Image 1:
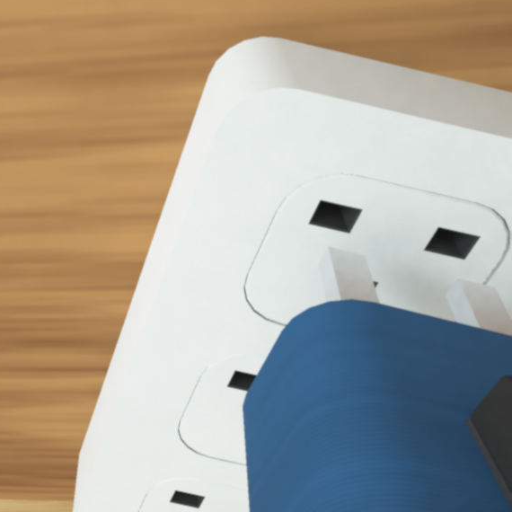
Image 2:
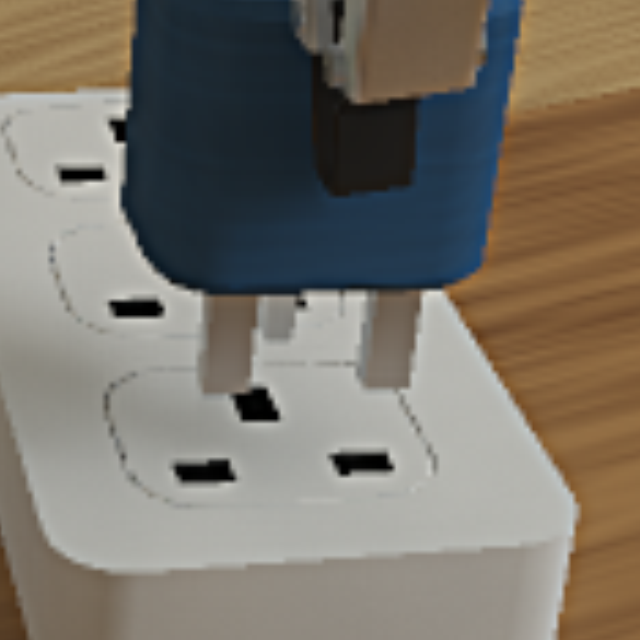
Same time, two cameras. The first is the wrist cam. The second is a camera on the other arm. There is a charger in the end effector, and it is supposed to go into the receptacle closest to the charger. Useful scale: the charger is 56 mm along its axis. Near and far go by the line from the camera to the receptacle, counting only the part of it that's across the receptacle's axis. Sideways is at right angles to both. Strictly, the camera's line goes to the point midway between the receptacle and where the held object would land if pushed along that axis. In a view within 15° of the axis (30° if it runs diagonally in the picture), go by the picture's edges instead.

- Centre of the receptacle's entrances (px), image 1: (370, 268)
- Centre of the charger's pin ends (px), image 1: (379, 311)
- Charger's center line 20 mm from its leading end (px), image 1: (407, 406)
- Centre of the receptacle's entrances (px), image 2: (266, 431)
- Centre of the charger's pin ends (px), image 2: (284, 354)
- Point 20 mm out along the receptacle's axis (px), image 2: (278, 303)
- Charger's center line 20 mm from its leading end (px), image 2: (299, 219)
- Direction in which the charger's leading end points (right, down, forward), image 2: [-0.05, 0.86, 0.51]
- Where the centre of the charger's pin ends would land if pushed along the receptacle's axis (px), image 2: (277, 430)
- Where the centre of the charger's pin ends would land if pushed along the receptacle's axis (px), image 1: (362, 267)
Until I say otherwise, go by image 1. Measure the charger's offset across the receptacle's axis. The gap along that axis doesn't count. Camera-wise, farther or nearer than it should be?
Nearer
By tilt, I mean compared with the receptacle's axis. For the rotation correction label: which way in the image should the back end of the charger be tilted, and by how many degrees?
Right, 3°
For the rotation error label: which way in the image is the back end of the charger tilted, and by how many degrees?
Left, 3°
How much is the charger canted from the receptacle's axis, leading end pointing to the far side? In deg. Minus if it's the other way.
-1
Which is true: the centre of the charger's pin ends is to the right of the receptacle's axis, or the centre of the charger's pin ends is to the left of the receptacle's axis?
Left
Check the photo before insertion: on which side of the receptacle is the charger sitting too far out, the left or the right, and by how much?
The left, 1.2 mm
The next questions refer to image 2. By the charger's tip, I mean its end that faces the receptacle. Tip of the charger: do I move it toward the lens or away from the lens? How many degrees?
Away from the lens, 3°
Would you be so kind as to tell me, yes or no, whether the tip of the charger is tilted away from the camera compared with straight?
No
